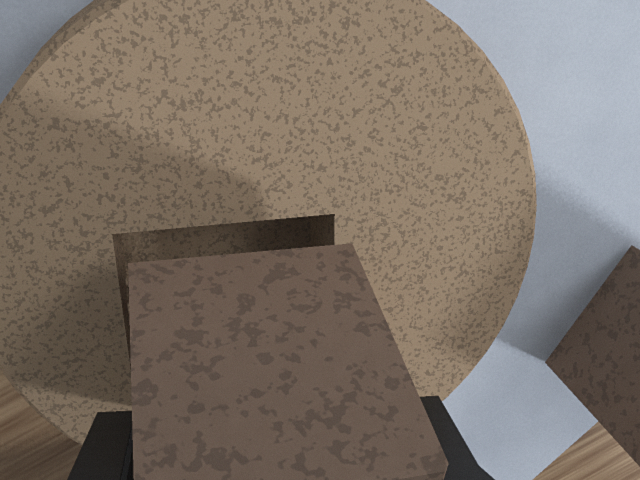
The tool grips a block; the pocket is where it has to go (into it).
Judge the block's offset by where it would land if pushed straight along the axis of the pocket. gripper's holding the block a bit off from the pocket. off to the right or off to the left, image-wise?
to the right
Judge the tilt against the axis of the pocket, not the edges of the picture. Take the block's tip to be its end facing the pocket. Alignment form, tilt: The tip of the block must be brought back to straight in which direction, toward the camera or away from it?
The tip must be brought back 13° away from the camera.
